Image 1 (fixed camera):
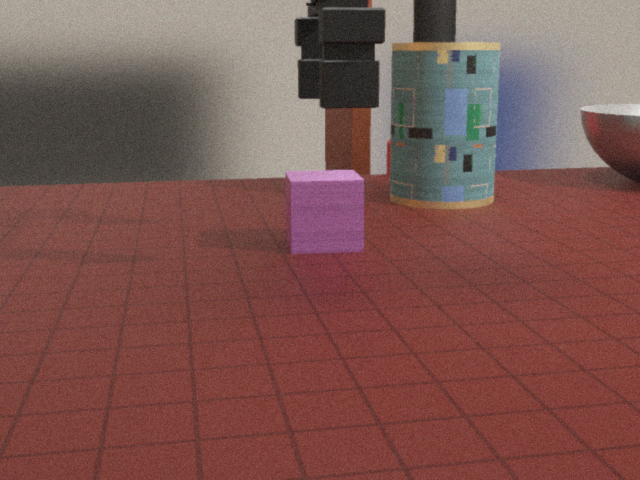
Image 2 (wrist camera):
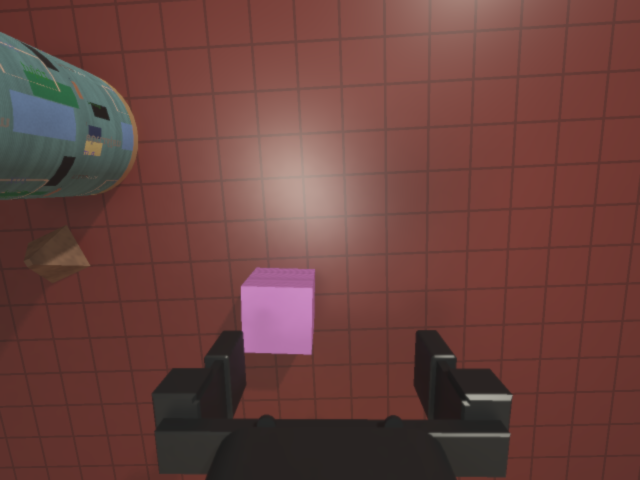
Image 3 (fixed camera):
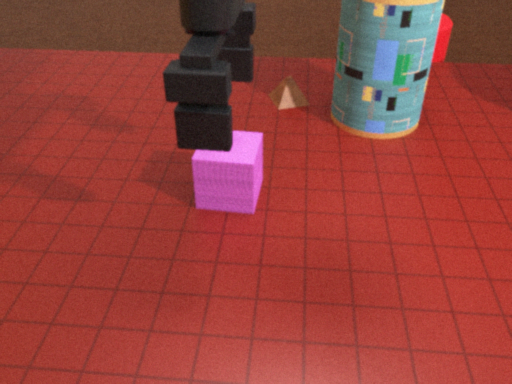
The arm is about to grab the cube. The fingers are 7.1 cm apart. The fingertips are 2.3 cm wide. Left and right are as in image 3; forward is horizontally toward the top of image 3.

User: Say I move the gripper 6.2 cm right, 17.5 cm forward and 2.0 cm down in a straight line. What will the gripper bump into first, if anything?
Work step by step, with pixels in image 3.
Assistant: Path of the gripper's tip: (220, 108) to (305, 35)
Height above the table: 7.9 cm to 5.9 cm
Nothing is in the way.
Answer: Nothing
